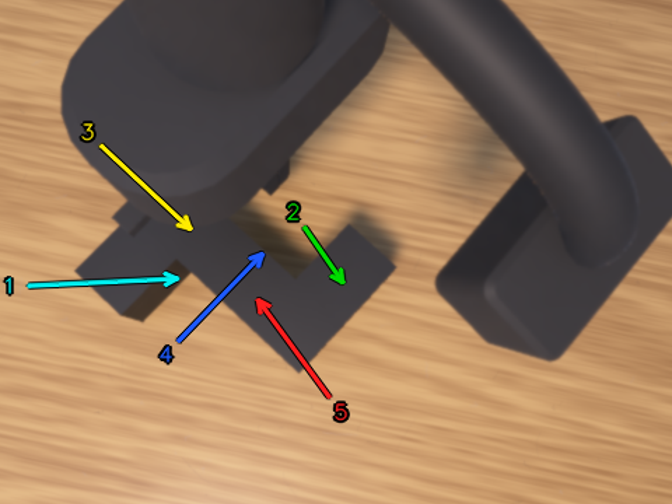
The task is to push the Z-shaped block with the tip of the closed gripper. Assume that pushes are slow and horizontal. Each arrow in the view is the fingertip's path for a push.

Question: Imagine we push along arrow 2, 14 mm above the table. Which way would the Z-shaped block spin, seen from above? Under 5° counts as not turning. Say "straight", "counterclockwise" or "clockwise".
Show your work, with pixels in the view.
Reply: The push goes from (304, 227) to (342, 282).
In the view, it goes mostly down.
The center of mass is at (240, 275).
The push's line passes right of the center of mass.
Pushing down, right of the center of mass, turns it clockwise.
Answer: clockwise
